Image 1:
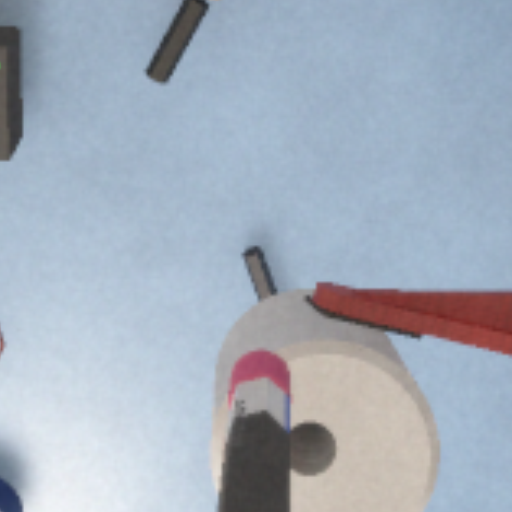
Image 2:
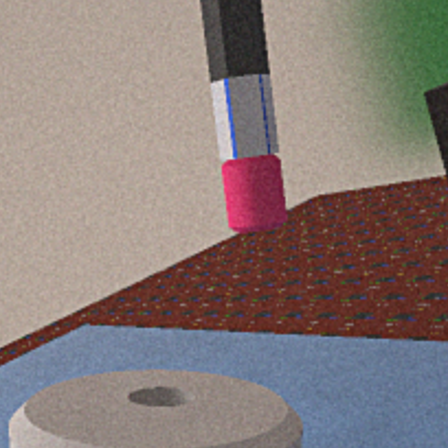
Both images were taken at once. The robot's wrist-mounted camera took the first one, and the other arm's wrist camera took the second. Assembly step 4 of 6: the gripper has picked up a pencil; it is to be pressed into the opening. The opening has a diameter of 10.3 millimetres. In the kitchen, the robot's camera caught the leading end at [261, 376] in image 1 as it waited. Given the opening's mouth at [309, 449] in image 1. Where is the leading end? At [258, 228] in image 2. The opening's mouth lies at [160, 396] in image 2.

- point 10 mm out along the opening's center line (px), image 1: [313, 466]
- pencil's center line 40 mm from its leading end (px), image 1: [254, 489]
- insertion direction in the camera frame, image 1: [0.00, -0.07, 1.00]
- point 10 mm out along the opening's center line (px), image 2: [160, 333]
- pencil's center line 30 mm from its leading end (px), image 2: [236, 47]
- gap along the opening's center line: 24.8 mm
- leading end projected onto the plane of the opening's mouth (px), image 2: [256, 371]
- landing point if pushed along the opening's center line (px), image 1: [257, 343]
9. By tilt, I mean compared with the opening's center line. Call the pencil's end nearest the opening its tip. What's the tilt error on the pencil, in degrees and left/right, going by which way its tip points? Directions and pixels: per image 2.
8° right
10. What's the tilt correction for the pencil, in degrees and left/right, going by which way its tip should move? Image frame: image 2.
8° left
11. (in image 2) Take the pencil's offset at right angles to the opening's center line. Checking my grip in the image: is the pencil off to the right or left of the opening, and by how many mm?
Right, 15.4 mm
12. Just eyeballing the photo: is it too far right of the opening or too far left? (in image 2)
It's too far right.
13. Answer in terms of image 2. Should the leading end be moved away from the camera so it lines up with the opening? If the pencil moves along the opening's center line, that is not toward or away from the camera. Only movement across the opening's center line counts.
no
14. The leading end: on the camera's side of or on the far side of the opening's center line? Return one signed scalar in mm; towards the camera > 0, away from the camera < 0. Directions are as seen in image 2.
-15.8
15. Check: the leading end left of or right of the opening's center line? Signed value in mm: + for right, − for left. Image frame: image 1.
-6.3
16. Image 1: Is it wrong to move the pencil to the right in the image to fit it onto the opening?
No
